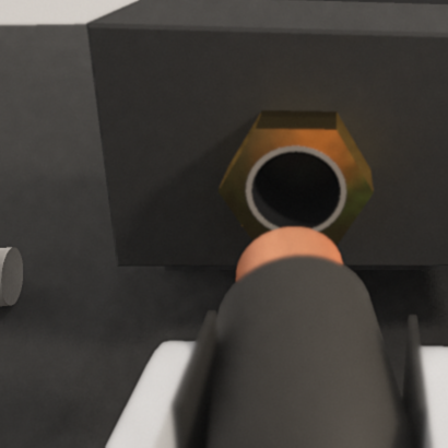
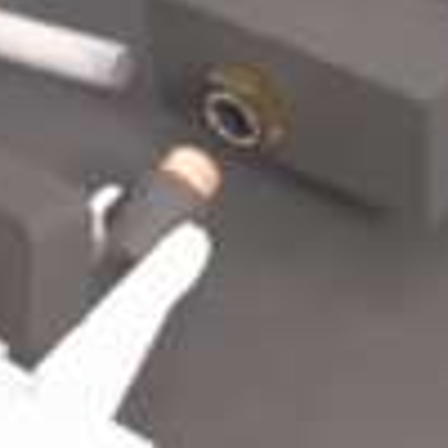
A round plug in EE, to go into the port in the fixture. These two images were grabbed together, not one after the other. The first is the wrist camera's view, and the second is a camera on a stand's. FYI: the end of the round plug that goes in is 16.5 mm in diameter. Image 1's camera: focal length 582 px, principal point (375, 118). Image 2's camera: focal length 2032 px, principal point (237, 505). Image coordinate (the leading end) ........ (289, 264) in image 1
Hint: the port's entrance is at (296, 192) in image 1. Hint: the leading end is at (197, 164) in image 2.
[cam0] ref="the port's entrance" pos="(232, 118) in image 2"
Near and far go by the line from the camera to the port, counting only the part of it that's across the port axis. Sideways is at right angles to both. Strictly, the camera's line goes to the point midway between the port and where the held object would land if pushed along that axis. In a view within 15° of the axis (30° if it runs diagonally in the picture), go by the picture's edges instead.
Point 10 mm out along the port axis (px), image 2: (213, 138)
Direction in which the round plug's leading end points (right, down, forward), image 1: [-0.20, -0.33, 0.92]
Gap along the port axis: 1.92 cm
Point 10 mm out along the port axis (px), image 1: (292, 217)
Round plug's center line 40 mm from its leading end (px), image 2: (135, 254)
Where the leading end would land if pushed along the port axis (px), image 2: (233, 126)

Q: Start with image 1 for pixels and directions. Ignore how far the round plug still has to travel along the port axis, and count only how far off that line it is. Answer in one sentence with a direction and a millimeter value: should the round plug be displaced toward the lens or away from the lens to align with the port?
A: It should be displaced 3.3 mm toward the lens.

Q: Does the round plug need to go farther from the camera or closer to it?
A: Closer to the camera, by 3.3 mm.

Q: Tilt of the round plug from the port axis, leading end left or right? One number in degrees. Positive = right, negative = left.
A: -8.1
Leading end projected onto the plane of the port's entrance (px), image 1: (297, 207)

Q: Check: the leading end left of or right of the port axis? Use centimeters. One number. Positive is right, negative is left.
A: 0.05

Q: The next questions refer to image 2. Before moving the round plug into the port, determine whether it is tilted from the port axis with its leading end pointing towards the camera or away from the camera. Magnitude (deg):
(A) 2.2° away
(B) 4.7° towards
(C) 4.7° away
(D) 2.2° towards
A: C

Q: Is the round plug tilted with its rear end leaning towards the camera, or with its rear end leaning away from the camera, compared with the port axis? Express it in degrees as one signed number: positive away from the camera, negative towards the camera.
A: -4.7
